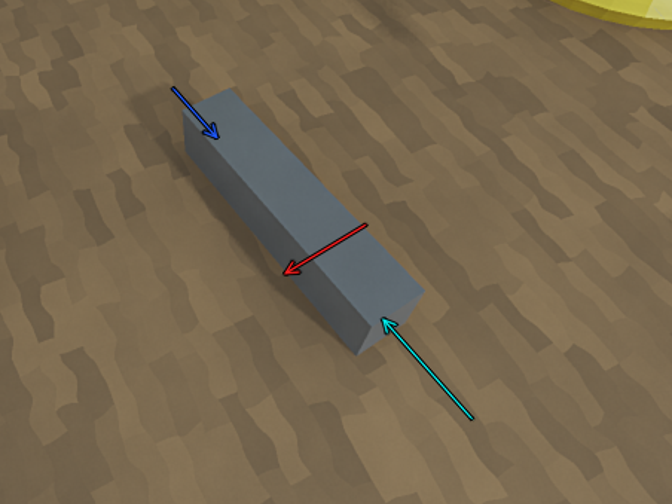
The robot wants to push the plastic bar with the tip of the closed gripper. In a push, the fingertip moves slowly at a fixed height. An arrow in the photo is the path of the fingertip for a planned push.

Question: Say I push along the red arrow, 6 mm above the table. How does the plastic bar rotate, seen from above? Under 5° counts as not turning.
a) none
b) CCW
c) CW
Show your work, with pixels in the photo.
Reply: The push goes from [365, 224] to [285, 273].
In the photo, it goes mostly left.
The center of mass is at [287, 210]. Projected to the push's height, it's at [285, 222].
The push's line passes below the center of mass.
Pushing left, below the center of mass, turns it clockwise.
Answer: c
